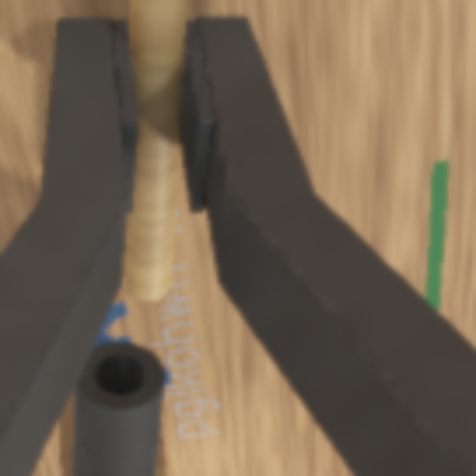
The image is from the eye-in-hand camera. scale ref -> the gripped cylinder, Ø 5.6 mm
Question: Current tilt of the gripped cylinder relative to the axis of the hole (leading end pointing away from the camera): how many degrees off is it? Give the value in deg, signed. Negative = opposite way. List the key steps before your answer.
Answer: If it were straight, the gripped cylinder would be seen about 44° from end-on
It's seen about 47° from end-on
Its back end leans 47 - 44 = 3° further from the camera, so its leading end points nearer to the camera
Answer: -3

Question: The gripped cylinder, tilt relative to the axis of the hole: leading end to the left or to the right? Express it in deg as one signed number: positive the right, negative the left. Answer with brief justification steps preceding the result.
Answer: Leading end at [146, 288]
30 mm back along its center line: [155, 74]
If it were straight, that would be at [161, 84]
The difference has a component of 6.0 px to the left
At about 9.75 px/mm, that's 6.0 / 9.75 = 0.6 mm
Its back end leans asin(0.6 / 30) = 1° that way, so its leading end points to the right
Answer: 1

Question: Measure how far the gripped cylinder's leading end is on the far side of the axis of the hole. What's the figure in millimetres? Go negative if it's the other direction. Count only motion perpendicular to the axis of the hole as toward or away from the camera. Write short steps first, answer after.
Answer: Leading end at [146, 288], hole at [120, 374]
Gap along the axis ≈ 8.7 mm
Pushed straight in, it lands at [142, 336]
Its miss has a component of 39.2 px further from the camera
Scale that way ≈ 6.19 px/mm
Offset = 39.2 / 6.19 = 6.3 mm
Answer: 6.3
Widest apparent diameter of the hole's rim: 54 px
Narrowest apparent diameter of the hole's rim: 40 px
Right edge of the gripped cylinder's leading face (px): [165, 289]
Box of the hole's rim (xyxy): [93, 354, 146, 394]
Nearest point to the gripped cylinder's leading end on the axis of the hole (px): [123, 326]
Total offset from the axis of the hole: 6.7 mm
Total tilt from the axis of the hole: 4°
